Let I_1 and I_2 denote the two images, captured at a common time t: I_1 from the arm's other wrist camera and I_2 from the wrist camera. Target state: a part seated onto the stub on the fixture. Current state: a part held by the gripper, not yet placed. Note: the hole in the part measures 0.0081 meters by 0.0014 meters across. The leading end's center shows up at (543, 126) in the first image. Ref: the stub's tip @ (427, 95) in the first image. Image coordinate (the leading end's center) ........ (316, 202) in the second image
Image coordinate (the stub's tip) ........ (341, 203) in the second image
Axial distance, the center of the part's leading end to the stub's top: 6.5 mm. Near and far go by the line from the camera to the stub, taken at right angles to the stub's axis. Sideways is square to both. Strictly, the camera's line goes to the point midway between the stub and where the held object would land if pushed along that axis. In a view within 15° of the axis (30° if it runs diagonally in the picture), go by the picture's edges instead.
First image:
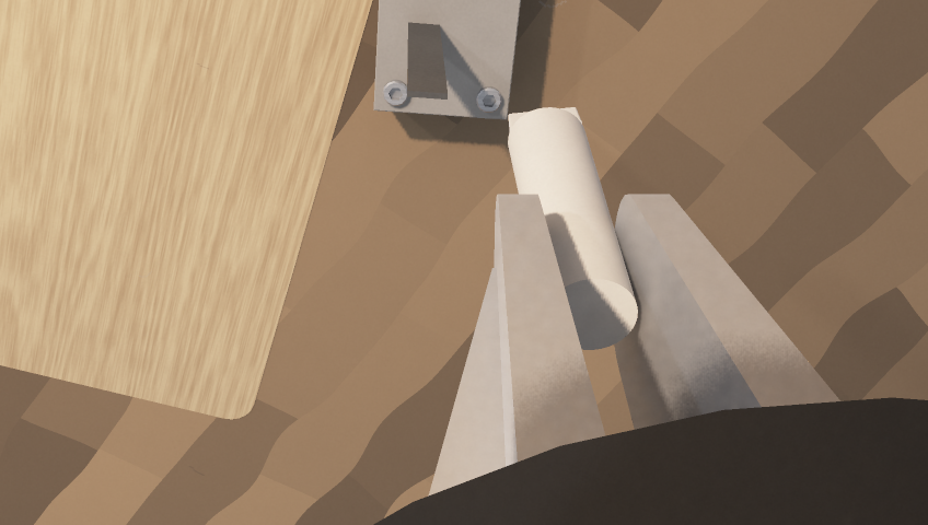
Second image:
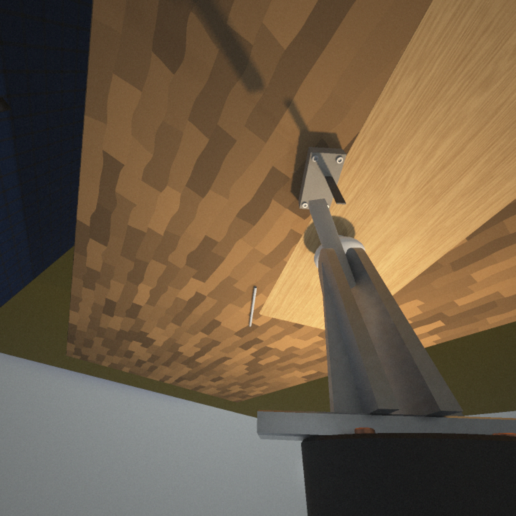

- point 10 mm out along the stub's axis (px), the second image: (344, 209)
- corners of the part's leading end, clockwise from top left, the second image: (308, 200), (325, 198), (324, 204), (308, 207)
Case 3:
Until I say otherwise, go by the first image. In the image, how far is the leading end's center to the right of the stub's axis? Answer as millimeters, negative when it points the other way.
20
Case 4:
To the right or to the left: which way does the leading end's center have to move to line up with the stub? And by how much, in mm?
20 mm left
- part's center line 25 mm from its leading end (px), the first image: (552, 163)
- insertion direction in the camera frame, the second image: [0.09, -0.67, 0.74]
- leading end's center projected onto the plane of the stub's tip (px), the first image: (539, 115)
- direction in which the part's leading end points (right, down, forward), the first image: [0.02, -0.38, 0.92]
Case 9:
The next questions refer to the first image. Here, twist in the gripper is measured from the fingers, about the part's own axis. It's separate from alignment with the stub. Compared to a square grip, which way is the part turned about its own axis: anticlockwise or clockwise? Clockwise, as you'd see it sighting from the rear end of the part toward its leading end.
anticlockwise
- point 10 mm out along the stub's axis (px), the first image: (428, 110)
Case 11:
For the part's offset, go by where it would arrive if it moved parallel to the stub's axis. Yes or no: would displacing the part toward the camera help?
Yes
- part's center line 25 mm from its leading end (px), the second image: (323, 220)
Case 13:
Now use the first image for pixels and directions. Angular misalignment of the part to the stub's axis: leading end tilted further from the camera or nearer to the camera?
further
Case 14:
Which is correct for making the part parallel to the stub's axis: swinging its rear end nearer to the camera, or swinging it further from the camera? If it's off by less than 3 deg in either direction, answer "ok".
further
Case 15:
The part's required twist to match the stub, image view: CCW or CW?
CW
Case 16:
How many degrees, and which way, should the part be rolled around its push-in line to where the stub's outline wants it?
11.3° clockwise.
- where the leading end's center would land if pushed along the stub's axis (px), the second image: (315, 199)
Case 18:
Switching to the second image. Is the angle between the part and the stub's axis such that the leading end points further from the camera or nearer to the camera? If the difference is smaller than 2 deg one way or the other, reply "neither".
nearer
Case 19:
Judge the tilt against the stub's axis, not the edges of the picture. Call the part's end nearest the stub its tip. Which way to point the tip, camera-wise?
Away from the camera.
